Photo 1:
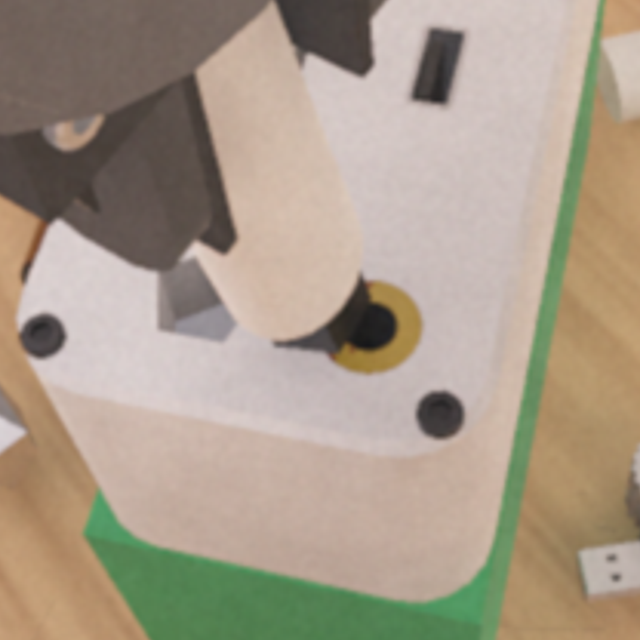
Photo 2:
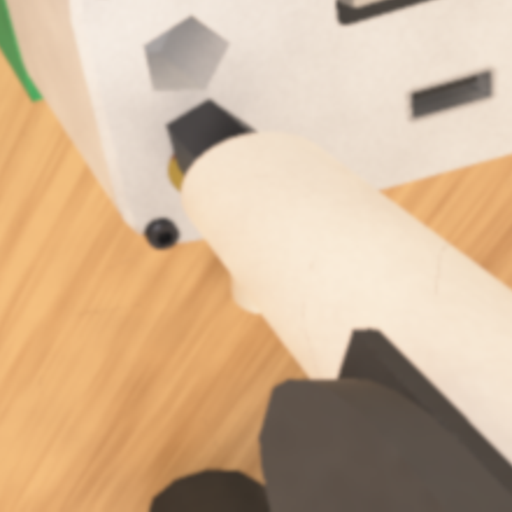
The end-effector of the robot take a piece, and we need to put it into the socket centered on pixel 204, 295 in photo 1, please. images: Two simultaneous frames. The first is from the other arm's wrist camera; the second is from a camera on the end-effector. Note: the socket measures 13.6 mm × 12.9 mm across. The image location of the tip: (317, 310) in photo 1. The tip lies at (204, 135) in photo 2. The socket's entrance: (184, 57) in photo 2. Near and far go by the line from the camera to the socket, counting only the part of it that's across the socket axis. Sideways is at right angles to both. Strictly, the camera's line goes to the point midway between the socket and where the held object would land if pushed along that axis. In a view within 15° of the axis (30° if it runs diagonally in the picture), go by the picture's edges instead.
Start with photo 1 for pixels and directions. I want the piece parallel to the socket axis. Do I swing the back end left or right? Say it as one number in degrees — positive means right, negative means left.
7

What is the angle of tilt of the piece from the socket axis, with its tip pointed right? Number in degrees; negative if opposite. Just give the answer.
7

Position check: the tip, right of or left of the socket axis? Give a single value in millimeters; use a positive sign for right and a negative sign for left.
12.8

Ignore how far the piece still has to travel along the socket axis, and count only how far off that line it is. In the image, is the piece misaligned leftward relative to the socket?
No

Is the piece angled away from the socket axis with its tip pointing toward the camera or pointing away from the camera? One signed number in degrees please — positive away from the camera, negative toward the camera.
1

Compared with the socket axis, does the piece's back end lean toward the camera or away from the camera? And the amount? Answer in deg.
1° toward

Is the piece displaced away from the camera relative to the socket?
No

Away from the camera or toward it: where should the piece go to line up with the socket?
Away from it

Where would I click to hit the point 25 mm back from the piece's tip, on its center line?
(268, 209)

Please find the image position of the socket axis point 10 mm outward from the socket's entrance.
(191, 254)

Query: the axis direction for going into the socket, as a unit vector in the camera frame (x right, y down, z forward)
[0.09, 0.56, 0.82]

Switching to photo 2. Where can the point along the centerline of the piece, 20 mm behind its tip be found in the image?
(284, 214)

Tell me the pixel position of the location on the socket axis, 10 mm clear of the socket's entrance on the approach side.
(225, 89)

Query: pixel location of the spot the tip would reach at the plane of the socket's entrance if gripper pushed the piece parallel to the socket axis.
(201, 132)

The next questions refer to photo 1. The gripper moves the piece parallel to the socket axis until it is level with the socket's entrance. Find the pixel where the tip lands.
(318, 314)

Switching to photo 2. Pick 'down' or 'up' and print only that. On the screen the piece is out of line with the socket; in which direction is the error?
down

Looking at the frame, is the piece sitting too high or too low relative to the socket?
Too low
